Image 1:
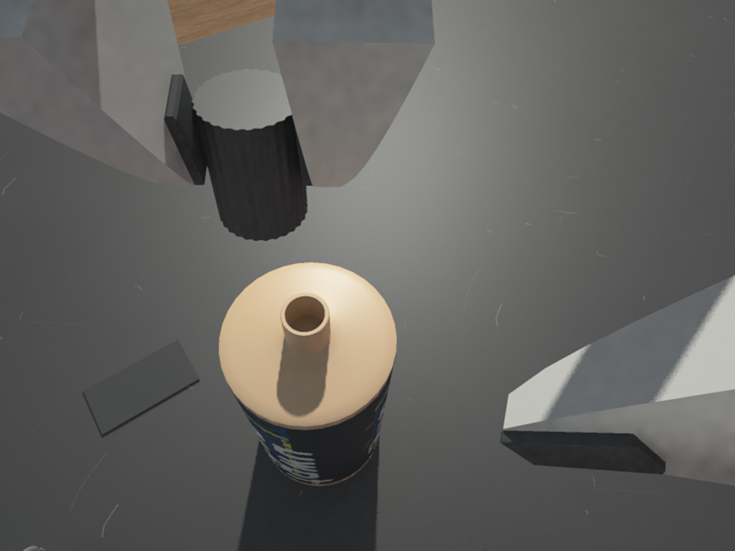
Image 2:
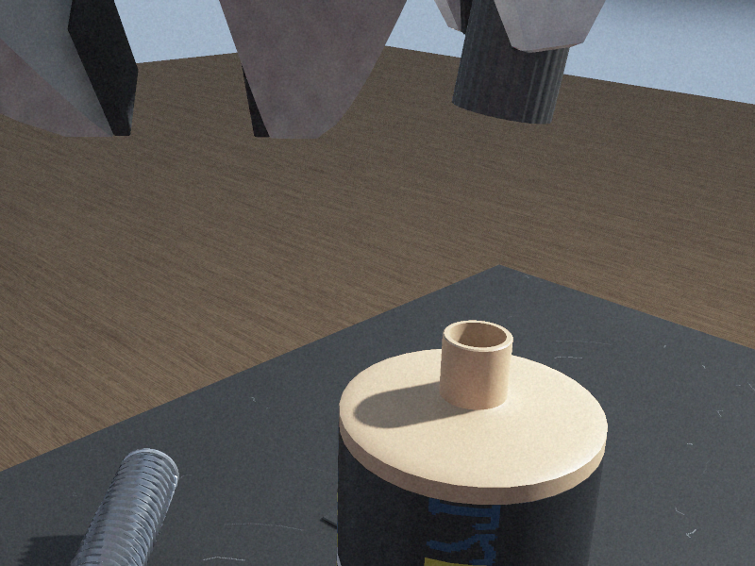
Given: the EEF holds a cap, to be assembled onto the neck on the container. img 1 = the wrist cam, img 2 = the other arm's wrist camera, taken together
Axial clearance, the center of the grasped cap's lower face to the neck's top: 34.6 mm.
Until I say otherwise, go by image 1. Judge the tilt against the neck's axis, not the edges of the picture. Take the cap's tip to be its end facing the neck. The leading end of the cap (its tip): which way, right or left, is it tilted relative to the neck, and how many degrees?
Left, 2.3°

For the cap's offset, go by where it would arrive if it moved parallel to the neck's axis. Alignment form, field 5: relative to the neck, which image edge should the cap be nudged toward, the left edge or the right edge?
Right edge

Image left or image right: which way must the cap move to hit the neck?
Image right

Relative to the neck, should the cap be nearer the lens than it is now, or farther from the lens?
Nearer

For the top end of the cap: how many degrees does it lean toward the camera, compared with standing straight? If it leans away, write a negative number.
-8.6°

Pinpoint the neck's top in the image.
(304, 313)

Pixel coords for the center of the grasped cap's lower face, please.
(263, 209)

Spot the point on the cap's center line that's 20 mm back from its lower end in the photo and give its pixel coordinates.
(248, 110)

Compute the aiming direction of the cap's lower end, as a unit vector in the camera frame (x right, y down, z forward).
[-0.04, 0.63, 0.78]

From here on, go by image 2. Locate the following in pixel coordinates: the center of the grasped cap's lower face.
(501, 111)

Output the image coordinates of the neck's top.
(477, 334)

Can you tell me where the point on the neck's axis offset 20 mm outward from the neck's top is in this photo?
(487, 215)

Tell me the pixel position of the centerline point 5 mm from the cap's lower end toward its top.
(508, 78)

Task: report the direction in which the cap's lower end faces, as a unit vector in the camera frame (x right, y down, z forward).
[-0.18, 0.92, 0.34]

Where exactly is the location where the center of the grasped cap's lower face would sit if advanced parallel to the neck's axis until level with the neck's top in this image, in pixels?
(484, 319)

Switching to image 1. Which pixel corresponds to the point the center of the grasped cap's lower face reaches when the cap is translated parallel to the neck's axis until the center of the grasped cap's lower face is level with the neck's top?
(283, 300)
